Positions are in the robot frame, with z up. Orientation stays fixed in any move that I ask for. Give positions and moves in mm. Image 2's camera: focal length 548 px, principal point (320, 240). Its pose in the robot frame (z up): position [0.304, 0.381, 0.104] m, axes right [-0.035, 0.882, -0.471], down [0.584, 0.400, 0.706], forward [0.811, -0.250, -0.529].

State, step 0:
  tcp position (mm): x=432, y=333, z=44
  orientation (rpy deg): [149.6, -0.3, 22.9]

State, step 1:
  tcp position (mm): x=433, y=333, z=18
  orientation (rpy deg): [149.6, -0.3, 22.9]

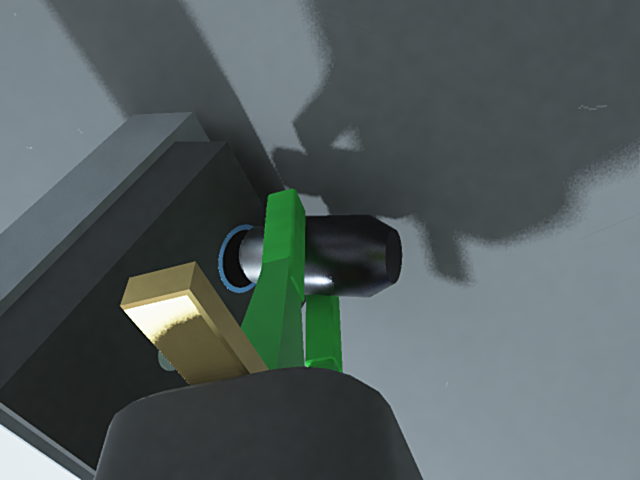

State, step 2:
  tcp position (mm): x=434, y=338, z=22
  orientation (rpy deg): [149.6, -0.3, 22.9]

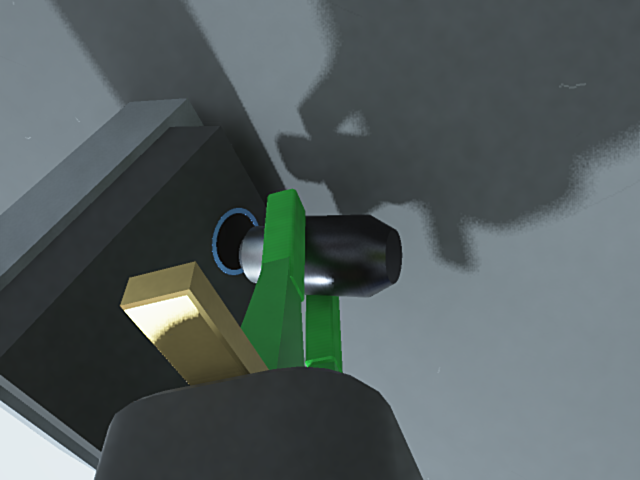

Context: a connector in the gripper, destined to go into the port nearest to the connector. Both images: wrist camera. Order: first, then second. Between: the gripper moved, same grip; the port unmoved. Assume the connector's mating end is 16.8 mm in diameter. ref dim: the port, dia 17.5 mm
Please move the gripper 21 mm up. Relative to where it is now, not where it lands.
x=0, y=0, z=21
